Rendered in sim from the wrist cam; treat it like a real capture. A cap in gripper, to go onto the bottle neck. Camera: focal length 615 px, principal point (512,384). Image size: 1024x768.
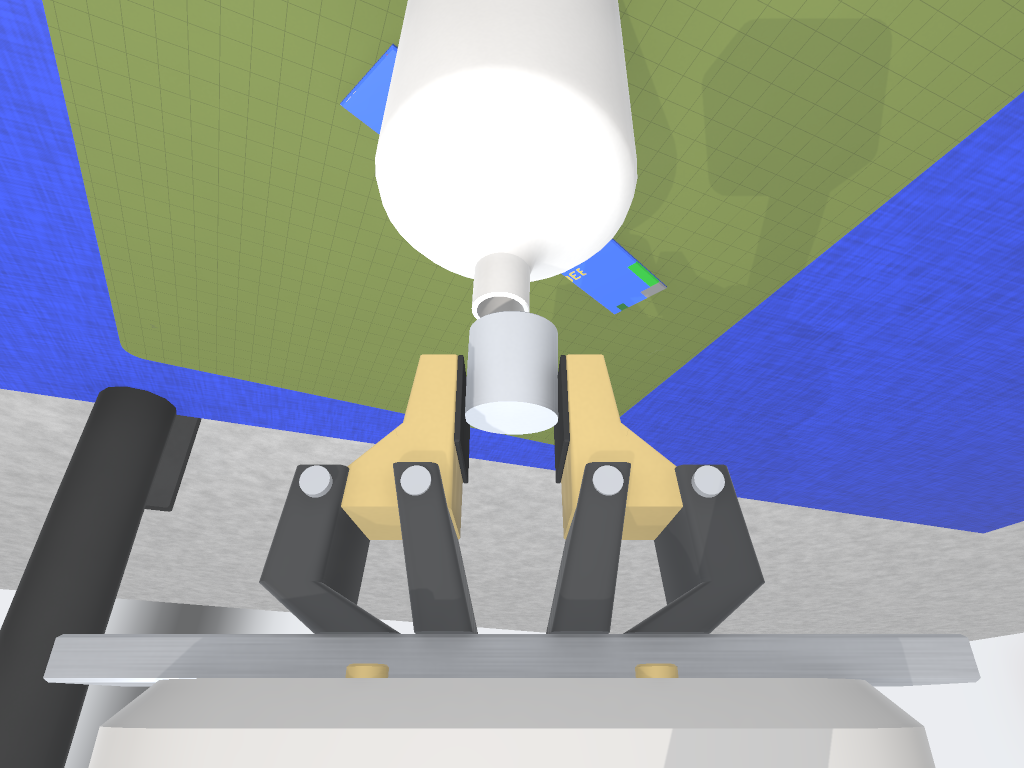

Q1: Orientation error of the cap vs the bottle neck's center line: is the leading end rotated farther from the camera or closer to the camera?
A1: closer

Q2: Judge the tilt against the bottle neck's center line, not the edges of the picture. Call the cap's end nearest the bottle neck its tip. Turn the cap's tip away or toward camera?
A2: away

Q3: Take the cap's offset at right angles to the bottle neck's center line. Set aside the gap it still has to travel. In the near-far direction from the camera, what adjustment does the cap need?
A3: Move it nearer the camera.

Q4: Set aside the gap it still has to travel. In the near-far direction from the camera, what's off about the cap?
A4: It's too far from the camera.
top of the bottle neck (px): (500,311)
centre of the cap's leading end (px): (513,332)
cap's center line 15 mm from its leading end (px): (511,406)
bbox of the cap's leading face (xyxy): [470, 309, 557, 352]
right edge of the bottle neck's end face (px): (529,312)
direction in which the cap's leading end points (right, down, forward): [0.03, -0.91, 0.40]
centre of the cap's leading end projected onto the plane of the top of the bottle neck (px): (514,316)
